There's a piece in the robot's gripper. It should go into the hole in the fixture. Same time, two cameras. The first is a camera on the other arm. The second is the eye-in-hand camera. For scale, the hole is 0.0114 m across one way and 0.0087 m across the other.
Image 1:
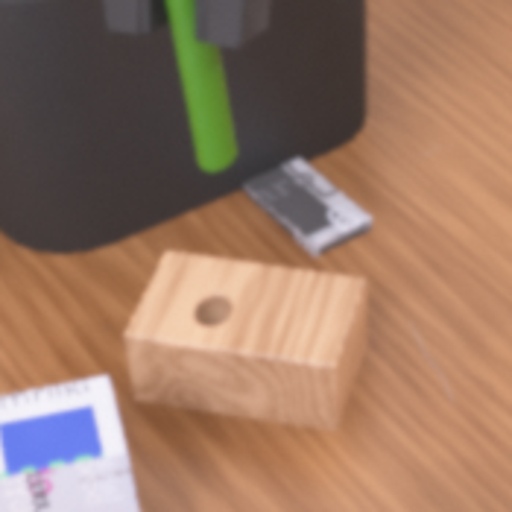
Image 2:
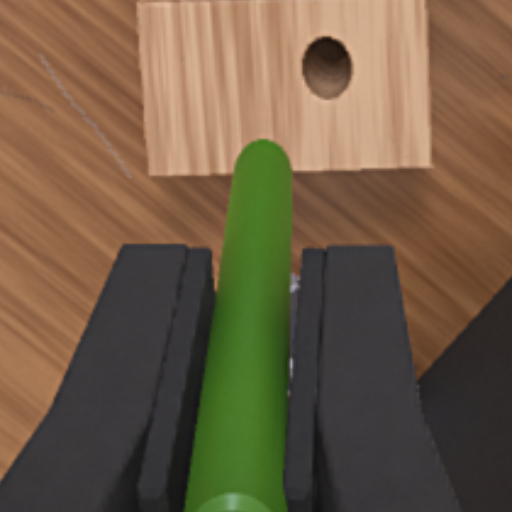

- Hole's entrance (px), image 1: (213, 309)
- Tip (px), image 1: (218, 159)
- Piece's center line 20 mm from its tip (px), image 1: (202, 72)
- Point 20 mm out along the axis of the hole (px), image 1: (205, 240)
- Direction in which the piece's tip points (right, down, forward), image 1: [0.08, 0.64, 0.76]
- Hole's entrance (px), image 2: (326, 69)
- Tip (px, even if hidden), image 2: (263, 174)
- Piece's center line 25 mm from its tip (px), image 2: (254, 287)
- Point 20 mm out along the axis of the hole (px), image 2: (320, 117)
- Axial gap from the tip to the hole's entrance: 43.8 mm
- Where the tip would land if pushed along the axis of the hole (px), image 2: (291, 55)
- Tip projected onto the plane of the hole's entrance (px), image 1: (235, 321)
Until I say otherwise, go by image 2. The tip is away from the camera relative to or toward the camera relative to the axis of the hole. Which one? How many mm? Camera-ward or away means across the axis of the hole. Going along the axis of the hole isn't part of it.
1.4 mm toward
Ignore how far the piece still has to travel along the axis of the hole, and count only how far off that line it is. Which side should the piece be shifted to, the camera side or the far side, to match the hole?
The far side, 1.4 mm.
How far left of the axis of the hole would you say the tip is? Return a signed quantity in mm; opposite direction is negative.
6.5
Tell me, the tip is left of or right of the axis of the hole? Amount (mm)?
6.5 mm left
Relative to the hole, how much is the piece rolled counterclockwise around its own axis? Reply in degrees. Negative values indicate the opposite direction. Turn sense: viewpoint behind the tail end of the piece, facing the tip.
-2
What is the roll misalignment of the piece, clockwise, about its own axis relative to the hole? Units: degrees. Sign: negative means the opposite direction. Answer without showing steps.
2
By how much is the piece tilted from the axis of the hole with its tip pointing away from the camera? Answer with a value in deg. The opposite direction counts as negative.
1
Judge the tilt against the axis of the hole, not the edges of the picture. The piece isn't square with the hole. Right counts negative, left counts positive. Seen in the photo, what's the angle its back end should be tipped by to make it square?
4°
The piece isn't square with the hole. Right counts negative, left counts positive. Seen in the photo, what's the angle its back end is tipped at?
-4°
